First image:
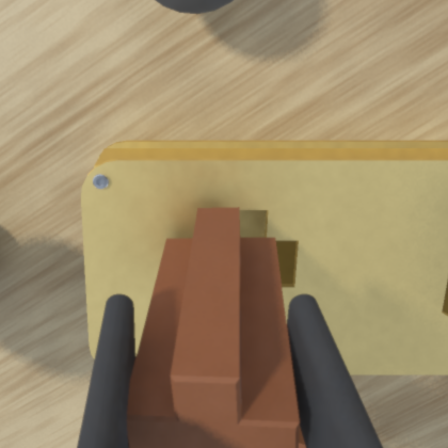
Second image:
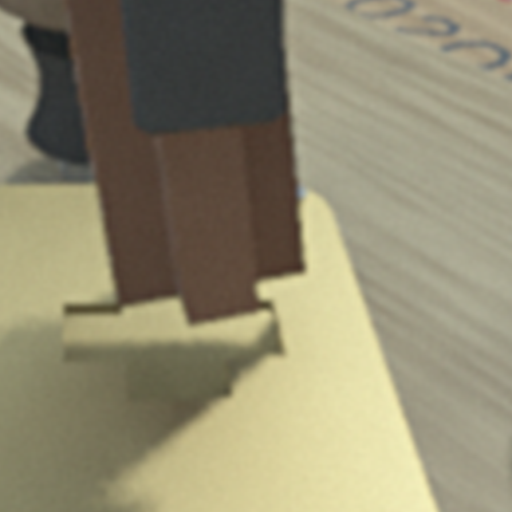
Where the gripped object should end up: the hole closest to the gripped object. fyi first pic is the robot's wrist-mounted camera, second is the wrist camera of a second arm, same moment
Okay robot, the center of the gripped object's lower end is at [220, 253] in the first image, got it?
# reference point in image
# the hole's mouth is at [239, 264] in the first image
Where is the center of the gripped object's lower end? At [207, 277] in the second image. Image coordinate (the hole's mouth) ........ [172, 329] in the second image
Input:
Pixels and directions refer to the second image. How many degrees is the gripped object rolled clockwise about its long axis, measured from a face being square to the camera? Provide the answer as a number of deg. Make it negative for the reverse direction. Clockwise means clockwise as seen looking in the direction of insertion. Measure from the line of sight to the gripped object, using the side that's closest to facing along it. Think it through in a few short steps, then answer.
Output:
Across its tip, its midline runs from [118, 294] to [295, 261]
Square to the camera, that would run from [118, 289] to [296, 265]
So it's rolled about 7° counterclockwise
=> -7
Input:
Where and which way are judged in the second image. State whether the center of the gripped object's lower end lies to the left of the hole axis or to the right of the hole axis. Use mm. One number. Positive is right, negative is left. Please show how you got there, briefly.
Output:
Tip at [207, 277], hole at [172, 329]
Gap along the axis ≈ 5.1 mm
Pushed straight in, it lands at [206, 305]
Its miss has a component of 33.1 px right
Scale that way ≈ 6.79 px/mm
Offset = 33.1 / 6.79 = 4.9 mm
=> +4.9
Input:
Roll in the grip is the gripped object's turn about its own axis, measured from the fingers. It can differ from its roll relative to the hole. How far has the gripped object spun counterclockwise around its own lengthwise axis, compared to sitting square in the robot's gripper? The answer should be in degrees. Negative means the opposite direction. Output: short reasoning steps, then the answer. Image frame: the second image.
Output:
Across its tip, its midline runs from [118, 294] to [295, 261]
Square in the fingers, that would run from [118, 290] to [296, 264]
So it's rolled about 5° counterclockwise
=> +5
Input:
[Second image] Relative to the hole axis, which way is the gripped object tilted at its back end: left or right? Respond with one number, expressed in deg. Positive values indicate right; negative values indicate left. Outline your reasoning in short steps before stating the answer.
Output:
Tip at [207, 277]
20 mm back along its center line: [190, 152]
If it were straight, that would be at [213, 158]
The difference has a component of 22.3 px left
At about 7.16 px/mm, that's 22.3 / 7.16 = 3.1 mm
Its back end leans asin(3.1 / 20) = 9° that way, so its tip points right
=> -9
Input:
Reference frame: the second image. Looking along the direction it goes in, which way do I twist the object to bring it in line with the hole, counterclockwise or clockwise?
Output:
Twist it 5° clockwise.
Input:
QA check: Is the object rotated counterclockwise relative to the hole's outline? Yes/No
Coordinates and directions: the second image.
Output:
Yes
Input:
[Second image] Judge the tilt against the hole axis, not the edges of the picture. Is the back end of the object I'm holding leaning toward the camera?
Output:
No.
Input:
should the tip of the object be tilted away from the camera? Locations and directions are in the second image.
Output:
yes
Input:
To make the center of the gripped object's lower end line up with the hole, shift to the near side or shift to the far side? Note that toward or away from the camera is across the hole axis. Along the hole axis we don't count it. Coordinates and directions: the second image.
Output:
Near side
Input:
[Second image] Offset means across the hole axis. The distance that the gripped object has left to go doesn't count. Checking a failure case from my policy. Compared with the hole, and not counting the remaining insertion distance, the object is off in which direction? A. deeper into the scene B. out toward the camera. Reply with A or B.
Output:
A
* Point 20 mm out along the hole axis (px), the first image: [250, 302]
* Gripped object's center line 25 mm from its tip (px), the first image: [217, 317]
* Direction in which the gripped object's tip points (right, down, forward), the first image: [0.13, -0.42, 0.90]
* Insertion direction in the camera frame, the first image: [0.00, -0.28, 0.96]
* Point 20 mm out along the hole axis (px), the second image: [175, 211]
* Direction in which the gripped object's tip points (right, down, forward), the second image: [0.13, 0.90, 0.43]
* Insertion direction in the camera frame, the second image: [-0.02, 0.85, 0.53]
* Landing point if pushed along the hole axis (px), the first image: [219, 245]
